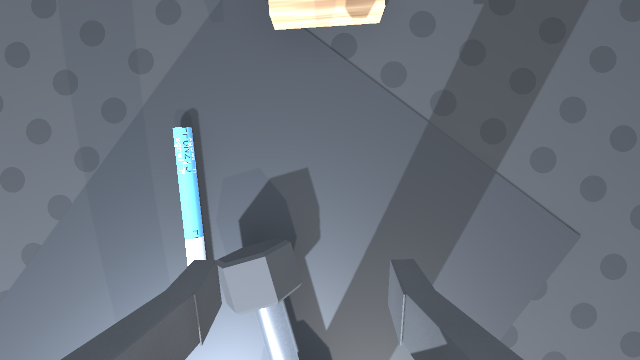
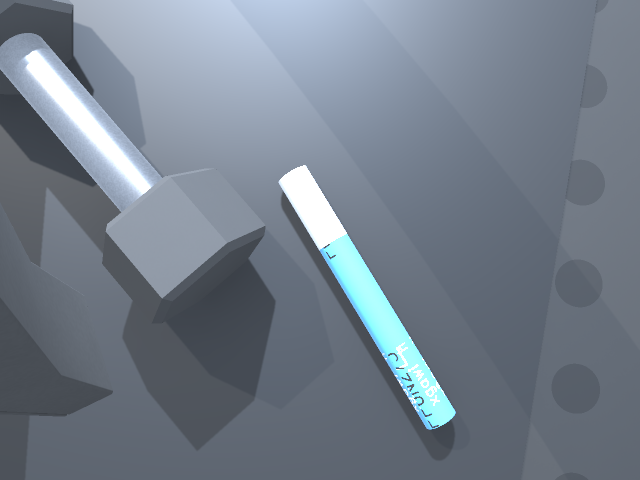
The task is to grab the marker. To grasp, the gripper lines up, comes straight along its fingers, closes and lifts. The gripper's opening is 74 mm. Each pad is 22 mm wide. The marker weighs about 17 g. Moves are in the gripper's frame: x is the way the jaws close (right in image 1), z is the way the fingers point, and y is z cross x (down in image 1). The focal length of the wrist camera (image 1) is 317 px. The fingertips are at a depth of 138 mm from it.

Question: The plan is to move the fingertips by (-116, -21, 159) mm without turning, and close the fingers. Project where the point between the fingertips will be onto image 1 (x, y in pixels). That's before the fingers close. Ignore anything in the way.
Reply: (186, 159)

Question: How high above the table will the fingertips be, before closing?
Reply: 9 mm

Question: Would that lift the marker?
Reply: Yes

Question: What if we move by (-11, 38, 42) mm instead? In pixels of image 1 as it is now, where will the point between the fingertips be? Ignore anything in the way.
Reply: (291, 296)

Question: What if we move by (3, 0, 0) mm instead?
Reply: (309, 282)

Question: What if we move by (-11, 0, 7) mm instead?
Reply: (281, 272)
